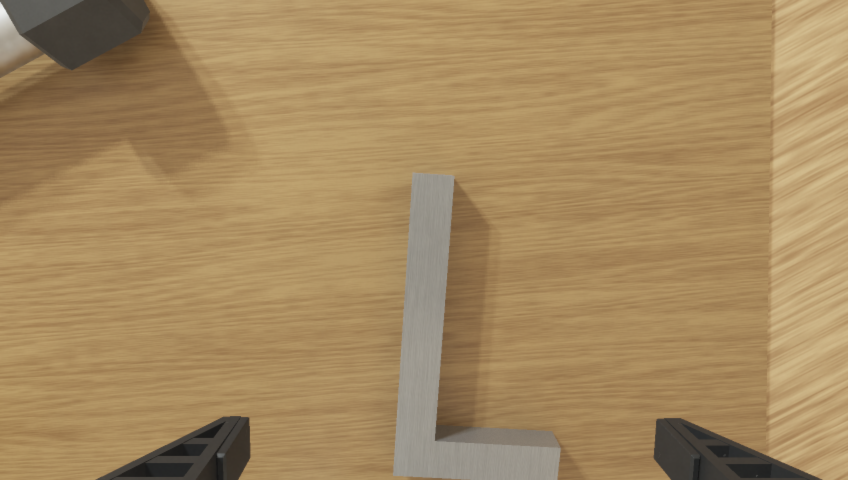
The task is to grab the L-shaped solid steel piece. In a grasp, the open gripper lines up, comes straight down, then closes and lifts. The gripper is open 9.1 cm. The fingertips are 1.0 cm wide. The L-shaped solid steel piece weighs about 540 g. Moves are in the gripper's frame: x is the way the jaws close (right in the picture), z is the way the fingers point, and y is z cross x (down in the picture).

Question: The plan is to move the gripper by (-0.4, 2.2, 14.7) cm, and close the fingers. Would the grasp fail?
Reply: No.
